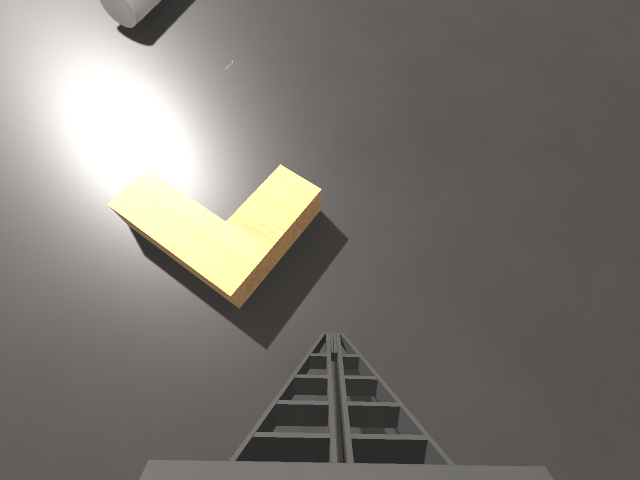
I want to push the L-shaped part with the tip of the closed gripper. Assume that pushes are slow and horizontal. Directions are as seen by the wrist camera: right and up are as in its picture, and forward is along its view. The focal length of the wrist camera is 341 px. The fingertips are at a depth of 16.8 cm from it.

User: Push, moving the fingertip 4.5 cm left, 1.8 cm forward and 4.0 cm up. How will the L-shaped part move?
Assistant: It slides along with almost no turn.
